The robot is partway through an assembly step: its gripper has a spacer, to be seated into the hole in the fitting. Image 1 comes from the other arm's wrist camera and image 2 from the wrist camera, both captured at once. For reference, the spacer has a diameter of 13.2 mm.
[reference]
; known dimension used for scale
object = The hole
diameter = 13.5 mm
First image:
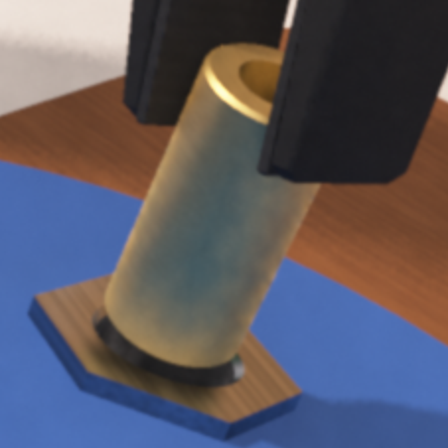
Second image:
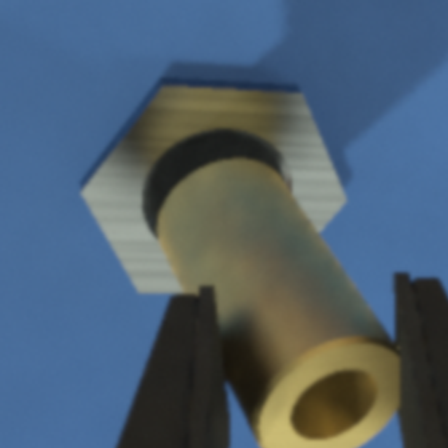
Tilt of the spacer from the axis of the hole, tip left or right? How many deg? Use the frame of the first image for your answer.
Left, 2°
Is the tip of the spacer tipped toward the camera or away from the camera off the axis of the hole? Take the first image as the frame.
Away
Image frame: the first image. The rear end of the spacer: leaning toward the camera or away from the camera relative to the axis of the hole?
Toward
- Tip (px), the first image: [172, 318]
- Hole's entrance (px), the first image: [168, 343]
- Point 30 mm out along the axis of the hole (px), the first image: [288, 44]
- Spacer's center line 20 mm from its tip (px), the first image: [254, 140]
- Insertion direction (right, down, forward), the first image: [-0.30, 0.85, 0.44]
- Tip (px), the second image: [224, 217]
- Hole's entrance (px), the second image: [218, 196]
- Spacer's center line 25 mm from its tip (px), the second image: [331, 399]
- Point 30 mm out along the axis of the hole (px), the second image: [286, 397]
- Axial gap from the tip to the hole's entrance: 2.7 mm
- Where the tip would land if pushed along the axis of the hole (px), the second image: [219, 203]
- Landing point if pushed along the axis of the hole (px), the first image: [162, 344]
